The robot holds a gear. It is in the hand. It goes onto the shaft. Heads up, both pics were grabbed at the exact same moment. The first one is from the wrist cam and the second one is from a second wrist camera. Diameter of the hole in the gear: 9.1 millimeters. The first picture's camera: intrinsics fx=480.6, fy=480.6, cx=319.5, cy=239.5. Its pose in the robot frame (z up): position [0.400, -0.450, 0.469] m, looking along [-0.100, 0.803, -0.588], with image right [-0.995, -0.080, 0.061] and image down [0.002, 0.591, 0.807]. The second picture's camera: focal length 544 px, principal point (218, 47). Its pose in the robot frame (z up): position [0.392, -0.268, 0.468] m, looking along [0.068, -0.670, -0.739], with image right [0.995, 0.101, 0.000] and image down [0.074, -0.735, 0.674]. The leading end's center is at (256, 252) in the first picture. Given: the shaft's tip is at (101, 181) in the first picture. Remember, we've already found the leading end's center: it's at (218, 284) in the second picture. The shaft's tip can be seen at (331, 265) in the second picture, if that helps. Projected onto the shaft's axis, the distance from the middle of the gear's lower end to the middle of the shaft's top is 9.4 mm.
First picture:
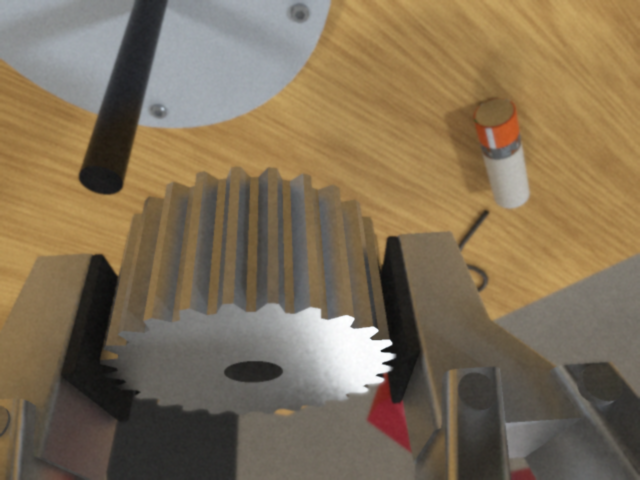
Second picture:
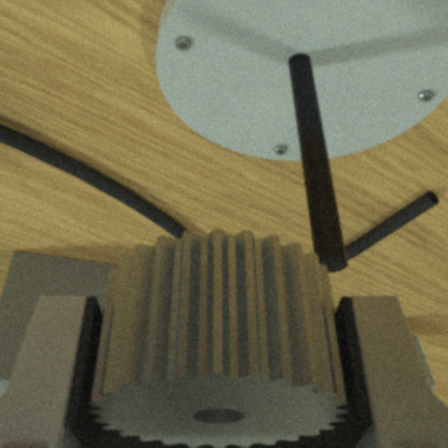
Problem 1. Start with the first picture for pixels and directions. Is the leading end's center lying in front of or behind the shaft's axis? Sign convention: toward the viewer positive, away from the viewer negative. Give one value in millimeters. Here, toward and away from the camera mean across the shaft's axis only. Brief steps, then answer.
The first picture: leading end at (256, 252), shaft at (101, 181)
The second picture: leading end at (218, 284), shaft at (331, 265)
Let g be the gap along the axis, d the offset away from the first picture's camera, and s the offset to the right in the first picture
s ≈ 28.0 mm
In the first picture it looks 5.0 mm out along the axis: 0.76 g + 0.63 d - 0.13 s = 5.0
In the second picture it looks 1.6 mm out along the axis: 0.9 g - 0.36 d - 0.22 s = 1.6
Solving: g = 9.5 mm, d = 2.2 mm
Answer: -2.2

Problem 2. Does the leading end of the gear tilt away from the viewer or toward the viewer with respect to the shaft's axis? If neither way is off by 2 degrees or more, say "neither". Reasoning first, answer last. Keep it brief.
If it were straight, the gear would be seen about 55° from end-on
It's seen about 55° from end-on
Its rear end leans 55 - 55 = 0°
Answer: neither
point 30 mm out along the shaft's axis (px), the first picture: (56, 340)
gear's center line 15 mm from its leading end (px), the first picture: (254, 327)
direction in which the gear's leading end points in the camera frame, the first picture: [-0.06, -0.81, 0.59]
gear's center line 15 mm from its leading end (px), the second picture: (218, 367)
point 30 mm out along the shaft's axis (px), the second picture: (356, 420)
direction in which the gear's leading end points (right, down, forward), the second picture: [0.00, -0.67, 0.74]
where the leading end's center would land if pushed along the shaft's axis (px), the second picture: (218, 240)
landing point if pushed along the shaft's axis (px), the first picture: (257, 212)
